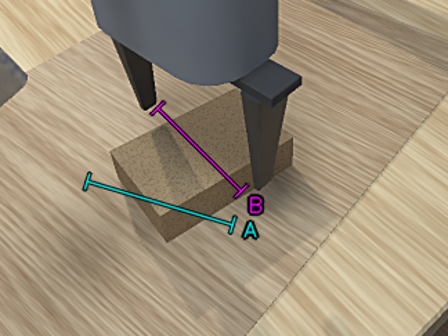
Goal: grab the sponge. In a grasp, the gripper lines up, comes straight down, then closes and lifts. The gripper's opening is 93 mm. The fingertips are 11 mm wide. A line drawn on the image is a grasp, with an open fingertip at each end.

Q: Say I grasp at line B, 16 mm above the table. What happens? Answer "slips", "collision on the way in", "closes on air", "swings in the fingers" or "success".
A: success
